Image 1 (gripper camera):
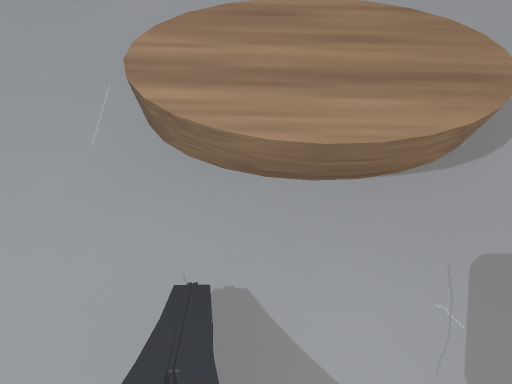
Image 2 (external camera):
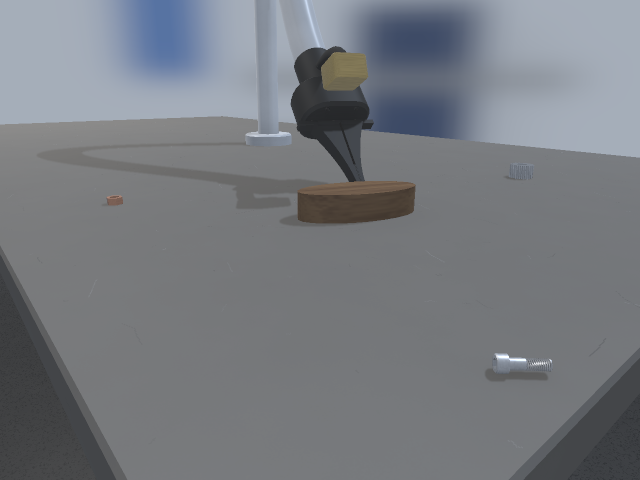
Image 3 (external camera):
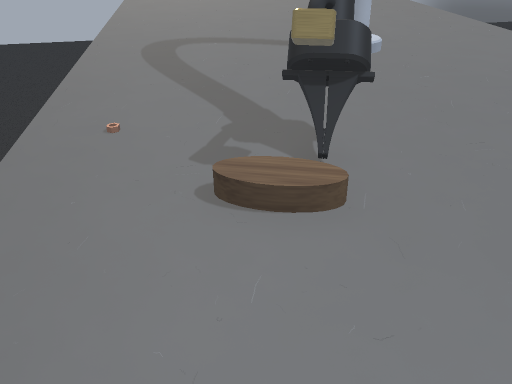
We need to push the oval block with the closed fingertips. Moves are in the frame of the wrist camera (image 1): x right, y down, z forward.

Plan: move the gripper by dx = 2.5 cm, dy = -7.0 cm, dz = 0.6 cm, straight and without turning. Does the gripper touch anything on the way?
Yes.

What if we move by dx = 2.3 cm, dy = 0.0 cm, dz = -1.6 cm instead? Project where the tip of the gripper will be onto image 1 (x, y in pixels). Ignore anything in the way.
(290, 324)
